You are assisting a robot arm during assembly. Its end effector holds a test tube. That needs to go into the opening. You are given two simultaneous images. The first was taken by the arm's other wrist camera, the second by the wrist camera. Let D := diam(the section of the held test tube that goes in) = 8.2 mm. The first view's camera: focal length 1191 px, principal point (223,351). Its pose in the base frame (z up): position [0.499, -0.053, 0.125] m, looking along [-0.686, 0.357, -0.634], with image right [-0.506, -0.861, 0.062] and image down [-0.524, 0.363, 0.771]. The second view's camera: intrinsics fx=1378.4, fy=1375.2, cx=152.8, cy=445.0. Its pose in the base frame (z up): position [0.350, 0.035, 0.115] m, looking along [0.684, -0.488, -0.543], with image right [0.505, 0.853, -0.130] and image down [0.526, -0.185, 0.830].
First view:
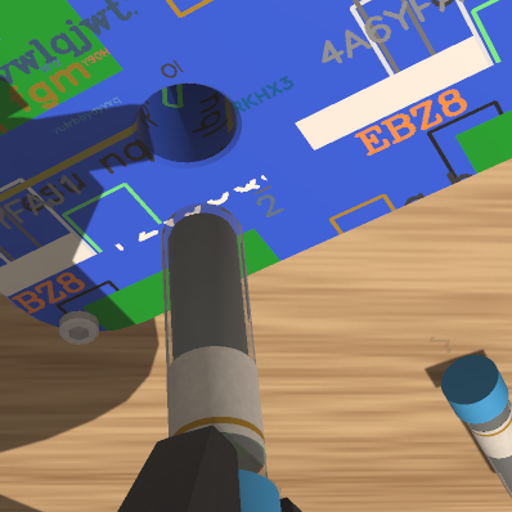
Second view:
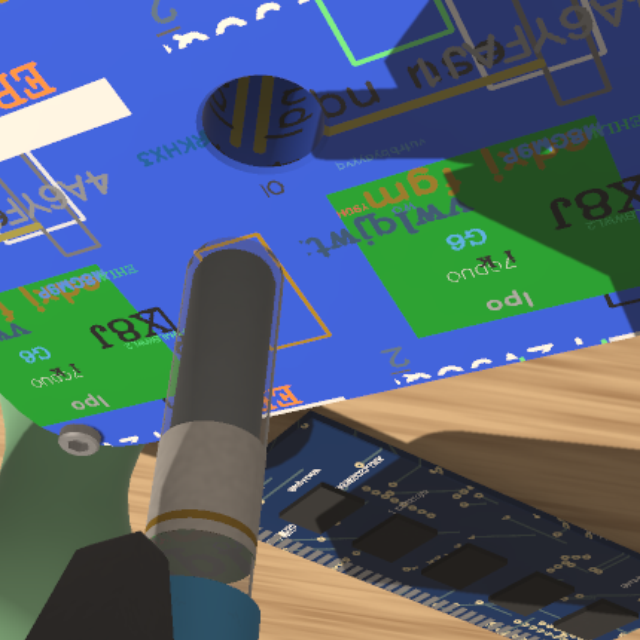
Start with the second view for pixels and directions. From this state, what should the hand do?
It's lined up and straight, so push it straight in.
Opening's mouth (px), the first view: (187,127)
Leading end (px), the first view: (201,230)
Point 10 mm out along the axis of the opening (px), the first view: (191,189)
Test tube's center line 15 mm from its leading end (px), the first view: (209,344)
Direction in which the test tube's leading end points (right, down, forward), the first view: [-0.06, -0.77, 0.63]
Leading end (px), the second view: (236,266)
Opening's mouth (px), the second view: (262,126)
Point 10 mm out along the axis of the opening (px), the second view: (252,208)
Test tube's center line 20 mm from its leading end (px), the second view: (210,466)
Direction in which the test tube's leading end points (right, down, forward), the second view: [0.13, -0.83, 0.54]
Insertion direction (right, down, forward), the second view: [0.13, -0.83, 0.54]
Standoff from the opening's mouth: 16 mm
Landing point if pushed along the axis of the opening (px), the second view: (253,129)
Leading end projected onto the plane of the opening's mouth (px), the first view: (194,123)

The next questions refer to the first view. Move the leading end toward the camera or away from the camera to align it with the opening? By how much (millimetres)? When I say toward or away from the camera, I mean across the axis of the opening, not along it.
0 mm

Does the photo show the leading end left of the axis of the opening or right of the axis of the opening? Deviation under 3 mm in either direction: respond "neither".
neither

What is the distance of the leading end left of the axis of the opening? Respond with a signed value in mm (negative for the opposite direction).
-1
